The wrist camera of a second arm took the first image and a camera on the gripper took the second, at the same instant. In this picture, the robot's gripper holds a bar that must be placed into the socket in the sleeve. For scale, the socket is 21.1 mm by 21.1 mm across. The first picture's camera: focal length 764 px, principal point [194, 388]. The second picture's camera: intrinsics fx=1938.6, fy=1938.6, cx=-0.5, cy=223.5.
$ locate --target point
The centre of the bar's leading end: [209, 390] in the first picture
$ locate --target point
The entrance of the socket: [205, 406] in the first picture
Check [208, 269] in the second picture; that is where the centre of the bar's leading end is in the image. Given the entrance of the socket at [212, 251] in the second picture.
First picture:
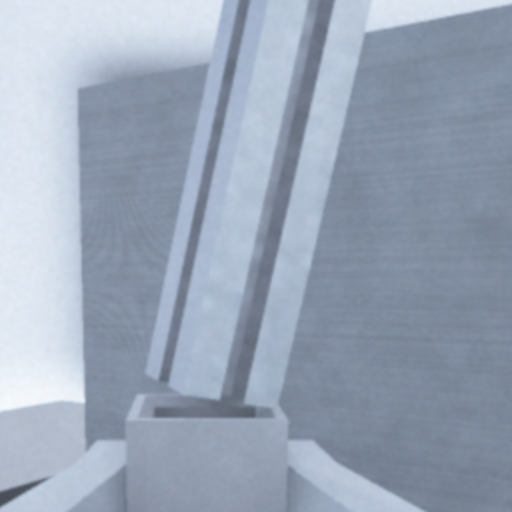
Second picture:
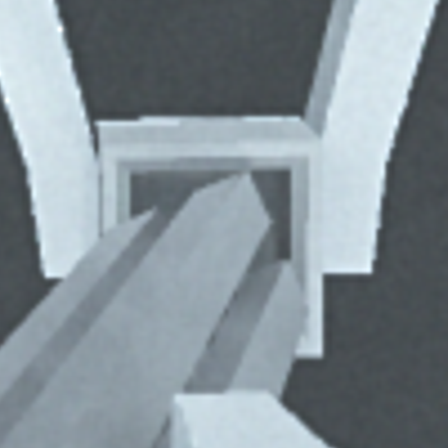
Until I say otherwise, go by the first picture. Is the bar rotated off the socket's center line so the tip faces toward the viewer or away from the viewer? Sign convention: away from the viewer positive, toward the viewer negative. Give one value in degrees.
-1

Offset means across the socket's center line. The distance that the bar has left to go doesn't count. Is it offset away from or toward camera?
Away

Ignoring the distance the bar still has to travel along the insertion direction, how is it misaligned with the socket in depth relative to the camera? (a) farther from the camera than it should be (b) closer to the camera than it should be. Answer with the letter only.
a

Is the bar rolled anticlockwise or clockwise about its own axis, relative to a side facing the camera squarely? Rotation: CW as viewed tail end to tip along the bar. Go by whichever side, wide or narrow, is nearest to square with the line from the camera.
Anticlockwise

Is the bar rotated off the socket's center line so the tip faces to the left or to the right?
Left

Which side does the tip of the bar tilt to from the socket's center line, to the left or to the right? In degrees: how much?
12 degrees left

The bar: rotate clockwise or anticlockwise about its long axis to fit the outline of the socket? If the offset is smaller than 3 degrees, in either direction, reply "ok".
Clockwise

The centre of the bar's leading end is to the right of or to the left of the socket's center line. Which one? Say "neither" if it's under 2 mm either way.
neither

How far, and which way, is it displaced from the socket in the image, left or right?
0.7 mm right

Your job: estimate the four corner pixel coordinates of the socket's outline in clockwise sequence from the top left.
[154, 397], [255, 397], [264, 416], [148, 416]

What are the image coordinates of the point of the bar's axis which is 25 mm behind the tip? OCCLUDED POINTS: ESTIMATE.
[236, 265]

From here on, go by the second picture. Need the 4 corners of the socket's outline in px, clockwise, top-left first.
[130, 174], [292, 170], [292, 328], [132, 330]

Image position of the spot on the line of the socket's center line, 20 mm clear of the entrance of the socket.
[224, 283]

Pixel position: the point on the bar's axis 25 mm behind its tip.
[179, 316]

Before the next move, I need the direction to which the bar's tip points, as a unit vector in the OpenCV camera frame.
[0.24, -0.20, 0.95]

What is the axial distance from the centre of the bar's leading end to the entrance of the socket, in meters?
0.0028

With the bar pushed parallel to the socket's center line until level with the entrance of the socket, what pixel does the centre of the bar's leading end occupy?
[206, 264]

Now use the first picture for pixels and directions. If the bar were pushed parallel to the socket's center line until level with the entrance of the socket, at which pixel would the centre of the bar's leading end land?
[209, 404]
